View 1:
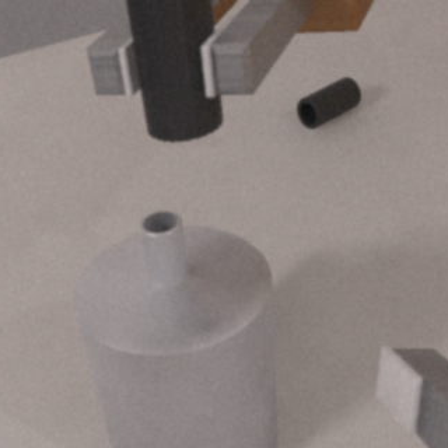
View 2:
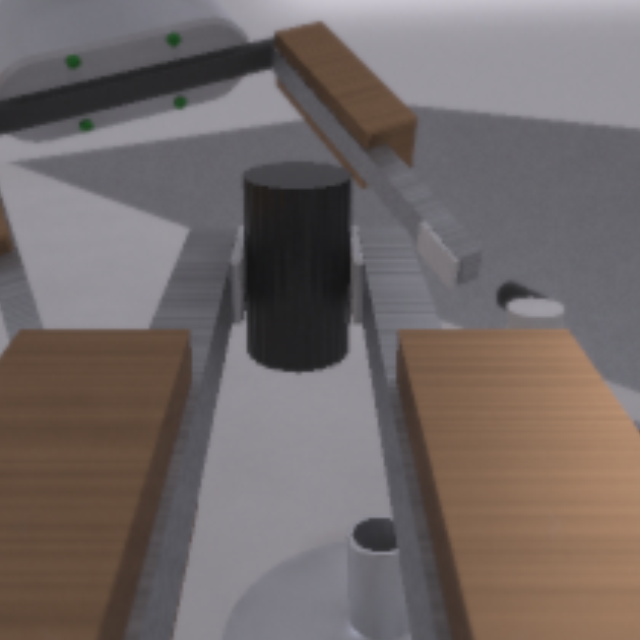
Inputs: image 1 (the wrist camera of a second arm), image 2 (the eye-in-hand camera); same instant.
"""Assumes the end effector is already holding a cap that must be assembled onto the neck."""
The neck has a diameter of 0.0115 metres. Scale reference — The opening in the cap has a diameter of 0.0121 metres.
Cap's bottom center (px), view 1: (185, 124)
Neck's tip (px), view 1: (160, 222)
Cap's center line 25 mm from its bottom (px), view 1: (169, 8)
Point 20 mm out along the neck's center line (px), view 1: (149, 155)
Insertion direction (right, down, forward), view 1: [0.16, 0.72, 0.67]
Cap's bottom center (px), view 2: (298, 348)
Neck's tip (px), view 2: (380, 534)
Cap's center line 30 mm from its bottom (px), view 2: (297, 174)
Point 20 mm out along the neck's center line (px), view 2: (378, 427)
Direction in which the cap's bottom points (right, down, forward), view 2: [0.00, 0.95, 0.30]
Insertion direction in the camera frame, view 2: [0.04, 0.97, 0.25]
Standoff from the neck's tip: 32.0 mm
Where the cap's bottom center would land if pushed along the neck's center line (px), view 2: (304, 515)
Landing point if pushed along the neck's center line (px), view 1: (198, 240)

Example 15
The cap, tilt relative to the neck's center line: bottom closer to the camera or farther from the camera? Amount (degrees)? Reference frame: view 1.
Closer, 4 degrees

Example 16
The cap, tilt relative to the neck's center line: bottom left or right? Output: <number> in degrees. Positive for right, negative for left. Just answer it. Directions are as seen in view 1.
+1

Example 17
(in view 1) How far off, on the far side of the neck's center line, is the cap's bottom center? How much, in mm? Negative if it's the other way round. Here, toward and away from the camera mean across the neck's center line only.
-10.7

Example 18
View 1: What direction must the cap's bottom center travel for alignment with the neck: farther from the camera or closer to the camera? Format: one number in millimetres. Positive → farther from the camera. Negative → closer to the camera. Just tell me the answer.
+10.7

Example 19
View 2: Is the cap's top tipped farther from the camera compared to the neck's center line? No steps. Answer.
No
